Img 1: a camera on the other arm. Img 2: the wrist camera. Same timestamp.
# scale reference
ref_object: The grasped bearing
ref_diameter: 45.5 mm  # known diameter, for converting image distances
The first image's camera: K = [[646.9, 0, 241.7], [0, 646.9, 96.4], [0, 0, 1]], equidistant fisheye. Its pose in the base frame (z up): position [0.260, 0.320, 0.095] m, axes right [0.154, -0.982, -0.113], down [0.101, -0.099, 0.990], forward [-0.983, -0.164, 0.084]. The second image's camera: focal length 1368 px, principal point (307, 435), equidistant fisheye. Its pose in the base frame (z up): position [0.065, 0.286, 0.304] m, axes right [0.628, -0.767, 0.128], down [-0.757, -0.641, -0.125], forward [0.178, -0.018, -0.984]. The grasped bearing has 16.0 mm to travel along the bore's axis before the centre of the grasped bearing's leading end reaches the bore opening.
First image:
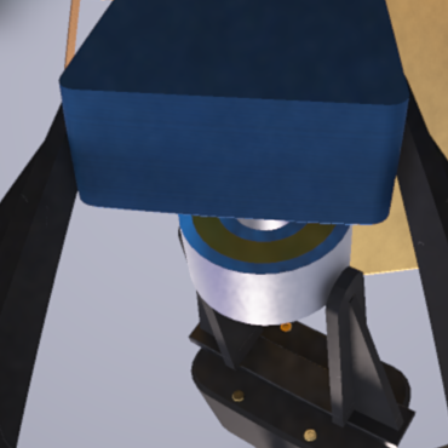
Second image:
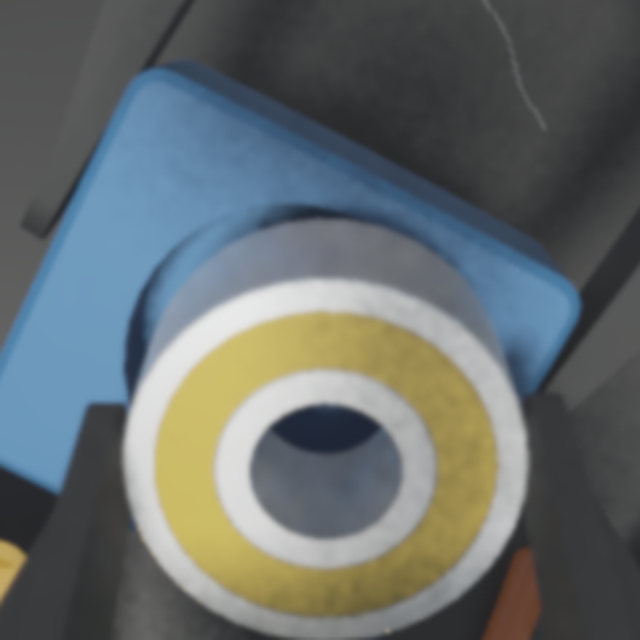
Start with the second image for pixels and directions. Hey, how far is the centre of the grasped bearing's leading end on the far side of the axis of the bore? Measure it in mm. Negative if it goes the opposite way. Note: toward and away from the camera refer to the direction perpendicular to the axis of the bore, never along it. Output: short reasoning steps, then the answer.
The second image: leading end at (325, 393), bore at (288, 368)
The first image: leading end at (265, 204), bore at (251, 145)
Let g be the gap along the axis, d the offset away from the second image's camera, and s the offset to the right in the second image
s ≈ 5.1 mm
In the second image it looks 2.6 mm out along the axis: 0.27 g + 0.96 d - 0.05 s = 2.6
In the first image it looks 15.3 mm out along the axis: 0.81 g - 0.51 d + 0.27 s = 15.3
Solving: g = 16.2 mm, d = -1.6 mm
Answer: -1.6
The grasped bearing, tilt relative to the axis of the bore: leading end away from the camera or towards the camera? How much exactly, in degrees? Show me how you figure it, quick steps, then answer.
If it were straight, the grasped bearing would be seen about 17° from end-on
It's seen about 24° from end-on
Its tail end leans 24 - 17 = 7° away from the camera, so its leading end points towards the camera
Answer: towards, 7°
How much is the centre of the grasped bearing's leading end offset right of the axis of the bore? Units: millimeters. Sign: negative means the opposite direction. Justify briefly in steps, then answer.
Leading end at (325, 393), bore at (288, 368)
Gap along the axis ≈ 16.0 mm
Pushed straight in, it lands at (326, 359)
Its miss has a component of 37.3 px right
Scale that way ≈ 7.3 px/mm
Offset = 37.3 / 7.3 = 5.1 mm
Answer: 5.1
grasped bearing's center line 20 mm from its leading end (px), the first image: (269, 253)
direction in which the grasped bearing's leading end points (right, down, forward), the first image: [-0.08, -0.80, -0.60]
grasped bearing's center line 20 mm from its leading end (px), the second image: (325, 464)
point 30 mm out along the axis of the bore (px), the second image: (279, 437)
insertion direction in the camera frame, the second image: [0.02, -0.32, 0.95]
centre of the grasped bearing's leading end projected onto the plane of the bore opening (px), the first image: (266, 154)
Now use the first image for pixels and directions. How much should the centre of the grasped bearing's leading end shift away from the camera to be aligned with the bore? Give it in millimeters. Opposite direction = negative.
3.8
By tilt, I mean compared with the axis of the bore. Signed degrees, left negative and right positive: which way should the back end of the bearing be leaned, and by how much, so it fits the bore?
-4°
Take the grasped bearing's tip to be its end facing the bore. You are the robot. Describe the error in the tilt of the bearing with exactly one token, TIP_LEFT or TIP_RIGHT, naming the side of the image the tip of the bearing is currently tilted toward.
TIP_LEFT
